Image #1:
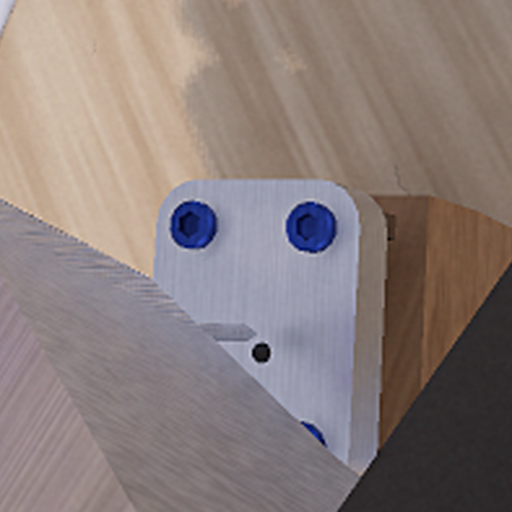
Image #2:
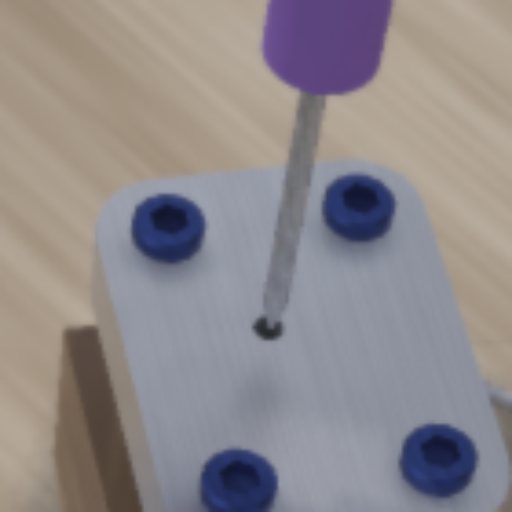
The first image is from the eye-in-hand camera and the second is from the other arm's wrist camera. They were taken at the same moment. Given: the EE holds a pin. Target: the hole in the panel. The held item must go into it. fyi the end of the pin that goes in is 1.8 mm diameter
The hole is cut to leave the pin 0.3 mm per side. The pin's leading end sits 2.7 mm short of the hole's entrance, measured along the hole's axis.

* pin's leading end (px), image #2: [270, 327]
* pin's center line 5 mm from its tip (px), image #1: [234, 333]
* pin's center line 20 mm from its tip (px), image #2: [305, 137]
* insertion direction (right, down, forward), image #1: [0.54, 0.17, 0.82]
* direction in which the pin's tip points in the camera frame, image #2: [-0.11, 0.54, 0.84]
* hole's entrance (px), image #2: [268, 328]
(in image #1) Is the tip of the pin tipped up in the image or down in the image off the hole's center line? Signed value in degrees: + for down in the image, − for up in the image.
-1.8
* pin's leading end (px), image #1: [256, 333]
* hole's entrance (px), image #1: [261, 353]
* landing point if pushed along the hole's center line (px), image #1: [267, 335]
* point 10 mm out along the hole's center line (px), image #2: [284, 242]
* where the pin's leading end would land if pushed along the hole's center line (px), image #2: [266, 350]
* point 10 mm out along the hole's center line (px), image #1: [218, 349]
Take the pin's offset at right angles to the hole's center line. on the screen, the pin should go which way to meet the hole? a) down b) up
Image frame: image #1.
a
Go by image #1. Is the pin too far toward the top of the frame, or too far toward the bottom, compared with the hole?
Too far toward the top
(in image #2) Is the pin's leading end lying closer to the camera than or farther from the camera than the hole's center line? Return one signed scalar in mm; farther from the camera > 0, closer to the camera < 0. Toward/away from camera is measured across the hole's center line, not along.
-2.1
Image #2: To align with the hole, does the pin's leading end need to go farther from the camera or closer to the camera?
farther
